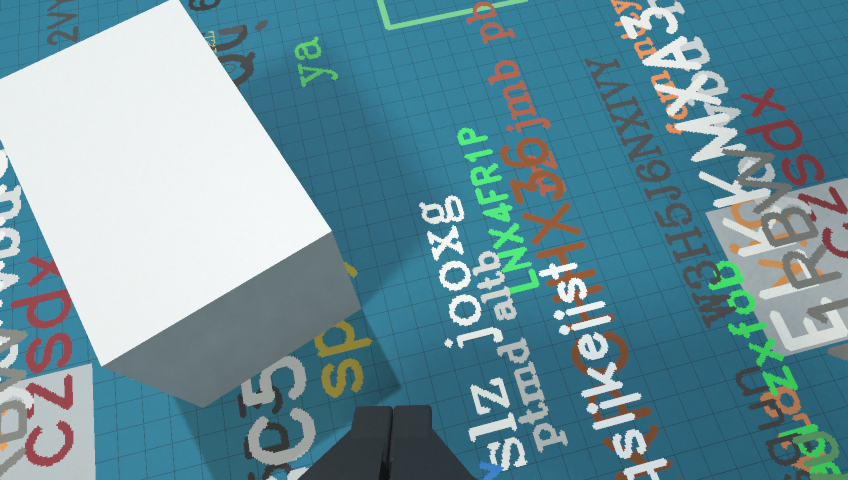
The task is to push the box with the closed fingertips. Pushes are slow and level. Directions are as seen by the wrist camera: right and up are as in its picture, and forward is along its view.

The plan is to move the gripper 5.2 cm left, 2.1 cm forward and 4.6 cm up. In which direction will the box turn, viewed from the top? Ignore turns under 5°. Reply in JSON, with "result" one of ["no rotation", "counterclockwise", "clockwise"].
{"result": "no rotation"}
